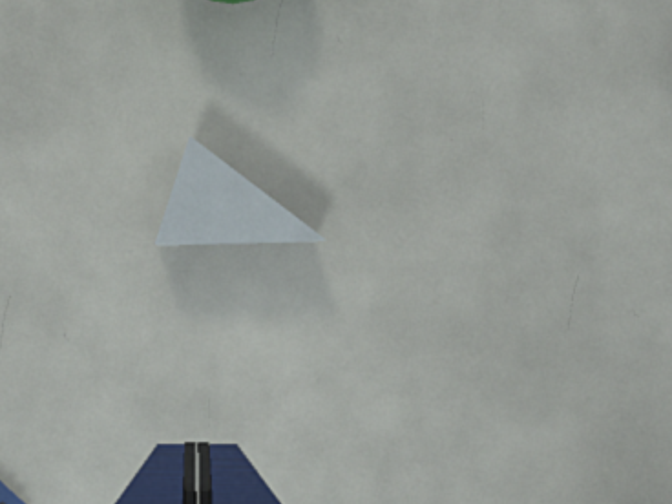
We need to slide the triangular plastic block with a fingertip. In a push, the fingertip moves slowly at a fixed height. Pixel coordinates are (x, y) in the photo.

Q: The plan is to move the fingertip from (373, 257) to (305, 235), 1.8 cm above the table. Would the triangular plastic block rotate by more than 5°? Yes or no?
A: No
